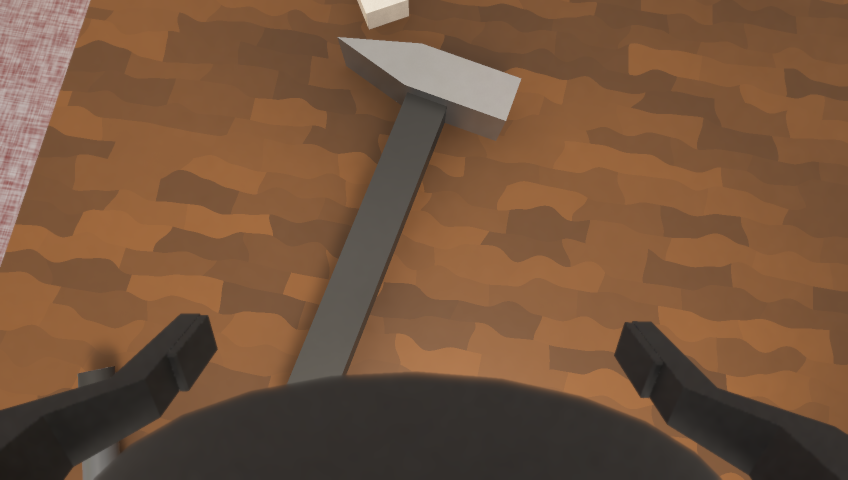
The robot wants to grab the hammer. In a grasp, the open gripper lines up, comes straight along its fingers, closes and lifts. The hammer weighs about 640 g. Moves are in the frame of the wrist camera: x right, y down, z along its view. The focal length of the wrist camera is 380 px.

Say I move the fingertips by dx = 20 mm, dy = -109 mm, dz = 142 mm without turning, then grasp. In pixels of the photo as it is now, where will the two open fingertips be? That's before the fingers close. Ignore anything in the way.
(371, 102) and (533, 106)

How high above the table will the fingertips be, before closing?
16 mm

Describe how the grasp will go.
It's held firmly, and lifts cleanly.
